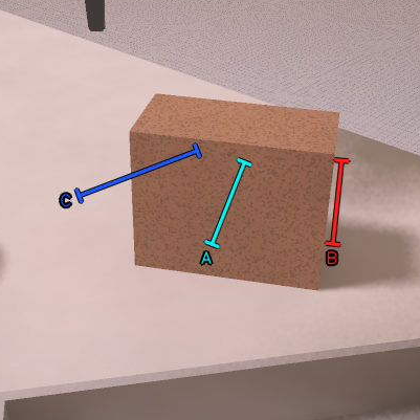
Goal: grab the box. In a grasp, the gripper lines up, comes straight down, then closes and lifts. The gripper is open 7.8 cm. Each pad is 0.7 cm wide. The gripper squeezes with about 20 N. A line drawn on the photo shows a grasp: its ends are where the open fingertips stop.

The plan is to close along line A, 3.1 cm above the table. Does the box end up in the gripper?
Yes.
